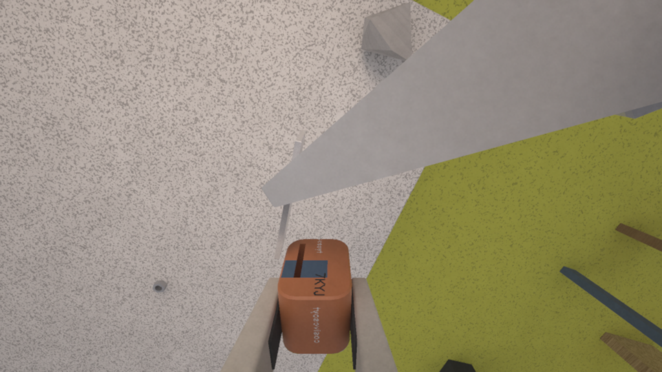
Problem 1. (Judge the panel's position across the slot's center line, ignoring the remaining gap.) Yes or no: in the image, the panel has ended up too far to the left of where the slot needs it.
Yes

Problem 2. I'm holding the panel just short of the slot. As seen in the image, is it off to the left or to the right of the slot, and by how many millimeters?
To the left, 7.4 mm

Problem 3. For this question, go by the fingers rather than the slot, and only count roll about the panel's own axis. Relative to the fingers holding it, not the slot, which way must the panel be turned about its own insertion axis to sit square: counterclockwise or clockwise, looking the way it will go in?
Clockwise

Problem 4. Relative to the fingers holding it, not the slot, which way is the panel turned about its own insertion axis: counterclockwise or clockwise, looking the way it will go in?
Counterclockwise

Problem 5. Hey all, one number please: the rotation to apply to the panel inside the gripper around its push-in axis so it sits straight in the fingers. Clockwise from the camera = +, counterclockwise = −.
22°

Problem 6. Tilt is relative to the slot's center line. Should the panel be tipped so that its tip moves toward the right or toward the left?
Its tip should move toward the right.

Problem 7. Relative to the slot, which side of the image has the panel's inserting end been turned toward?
Left

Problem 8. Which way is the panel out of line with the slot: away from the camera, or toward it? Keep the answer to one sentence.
It is out of line away from the camera.

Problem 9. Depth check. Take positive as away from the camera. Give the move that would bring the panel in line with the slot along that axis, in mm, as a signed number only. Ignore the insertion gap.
-11.3

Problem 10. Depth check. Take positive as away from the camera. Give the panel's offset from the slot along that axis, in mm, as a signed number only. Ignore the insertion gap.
+11.3
